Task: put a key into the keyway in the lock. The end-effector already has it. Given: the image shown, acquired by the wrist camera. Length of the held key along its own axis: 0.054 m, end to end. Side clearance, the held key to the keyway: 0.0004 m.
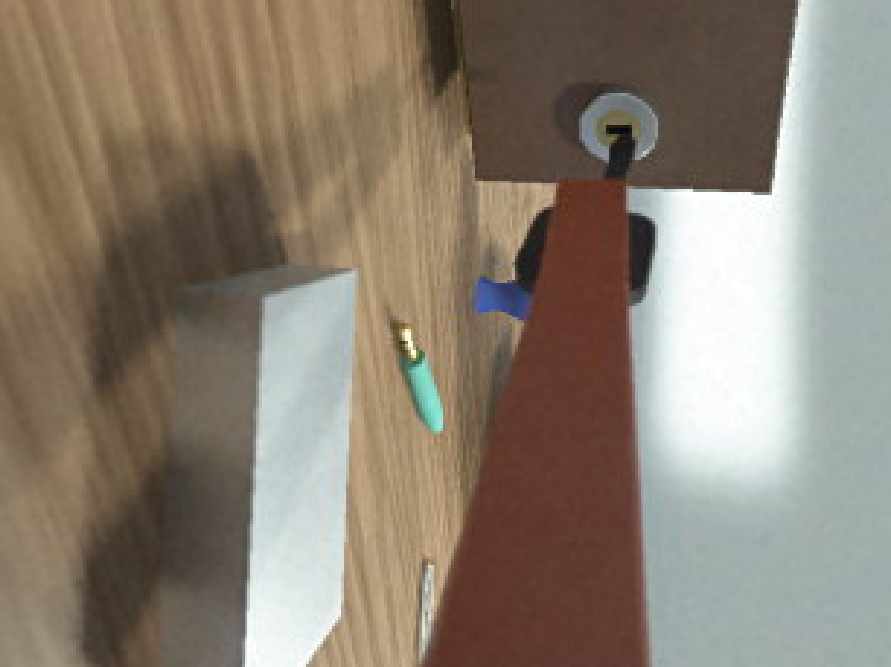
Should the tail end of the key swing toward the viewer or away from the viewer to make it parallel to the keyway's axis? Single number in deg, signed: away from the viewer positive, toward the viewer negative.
-3

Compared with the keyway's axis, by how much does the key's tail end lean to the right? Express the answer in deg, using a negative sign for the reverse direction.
-6

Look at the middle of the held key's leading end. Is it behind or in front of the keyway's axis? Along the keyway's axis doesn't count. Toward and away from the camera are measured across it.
In front

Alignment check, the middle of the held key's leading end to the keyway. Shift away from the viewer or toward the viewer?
Away

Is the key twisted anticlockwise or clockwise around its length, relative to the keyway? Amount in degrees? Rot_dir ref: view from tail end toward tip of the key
Hard to tell from this view: somewhere between 10° clockwise and 24° anticlockwise. A closer look or another angle would help.

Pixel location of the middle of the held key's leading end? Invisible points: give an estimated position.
(625,137)

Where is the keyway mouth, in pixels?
(618,129)

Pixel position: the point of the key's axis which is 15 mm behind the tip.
(614,171)

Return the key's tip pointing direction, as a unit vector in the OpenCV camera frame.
[0.31, -0.52, 0.80]

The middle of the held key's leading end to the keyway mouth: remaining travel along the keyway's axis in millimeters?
20.2 mm

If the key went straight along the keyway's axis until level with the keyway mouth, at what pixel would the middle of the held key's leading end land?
(629,101)
